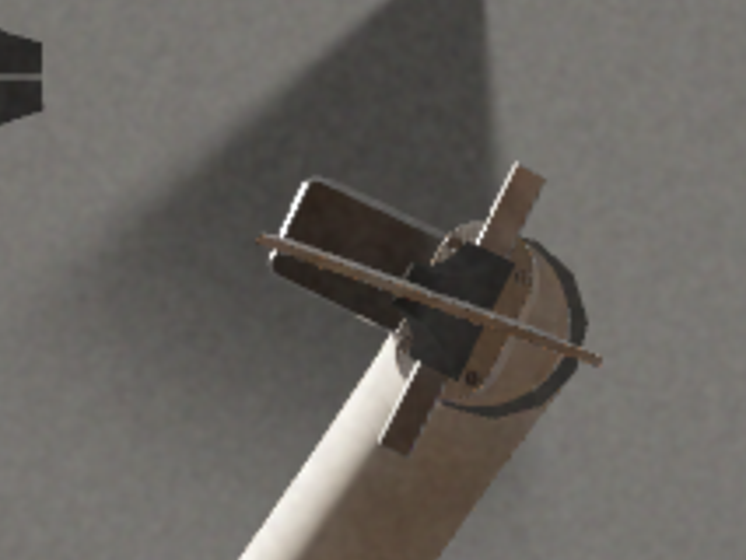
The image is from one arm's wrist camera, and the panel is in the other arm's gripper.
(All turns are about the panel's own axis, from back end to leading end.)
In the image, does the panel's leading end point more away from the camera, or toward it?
toward
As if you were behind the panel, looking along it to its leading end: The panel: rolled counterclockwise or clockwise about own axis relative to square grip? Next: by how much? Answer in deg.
clockwise, 7°
